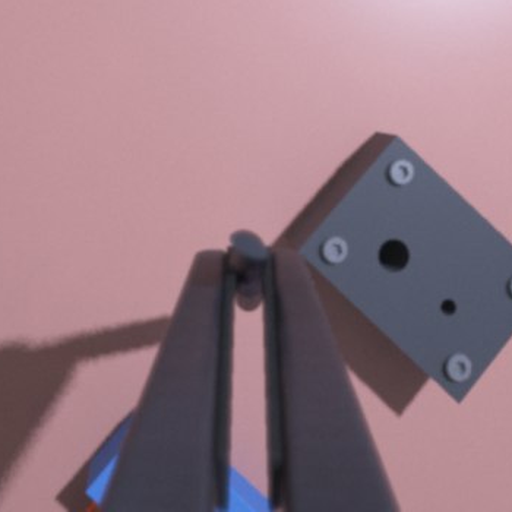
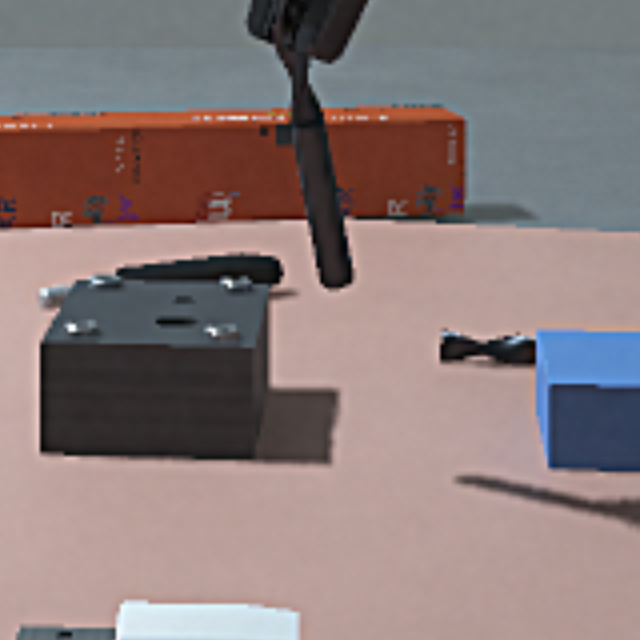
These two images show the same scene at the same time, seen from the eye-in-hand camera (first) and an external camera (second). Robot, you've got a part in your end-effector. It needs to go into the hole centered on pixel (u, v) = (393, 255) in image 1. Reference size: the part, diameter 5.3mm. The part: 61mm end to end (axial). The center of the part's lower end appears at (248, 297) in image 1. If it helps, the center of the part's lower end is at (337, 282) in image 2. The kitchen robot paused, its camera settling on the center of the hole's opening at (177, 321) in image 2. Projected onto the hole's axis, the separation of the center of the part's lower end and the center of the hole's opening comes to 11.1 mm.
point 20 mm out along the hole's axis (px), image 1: (425, 277)
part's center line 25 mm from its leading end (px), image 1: (248, 281)
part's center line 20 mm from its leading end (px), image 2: (315, 164)
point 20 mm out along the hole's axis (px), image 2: (178, 195)
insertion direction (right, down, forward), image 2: [-0.01, 1.00, 0.00]
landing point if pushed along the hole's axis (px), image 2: (337, 356)
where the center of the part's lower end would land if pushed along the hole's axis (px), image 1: (242, 283)
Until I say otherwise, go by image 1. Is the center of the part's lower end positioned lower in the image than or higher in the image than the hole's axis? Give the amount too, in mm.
4.9 mm lower
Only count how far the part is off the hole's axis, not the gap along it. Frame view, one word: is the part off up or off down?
down
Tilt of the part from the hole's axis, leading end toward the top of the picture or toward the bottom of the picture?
down
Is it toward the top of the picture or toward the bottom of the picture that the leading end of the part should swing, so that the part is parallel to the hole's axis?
up
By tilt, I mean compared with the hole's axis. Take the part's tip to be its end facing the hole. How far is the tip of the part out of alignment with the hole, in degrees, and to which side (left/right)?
6.3 degrees, right
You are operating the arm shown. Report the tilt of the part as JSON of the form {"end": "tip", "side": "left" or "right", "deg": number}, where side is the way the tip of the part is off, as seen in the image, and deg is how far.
{"end": "tip", "side": "right", "deg": 6.3}
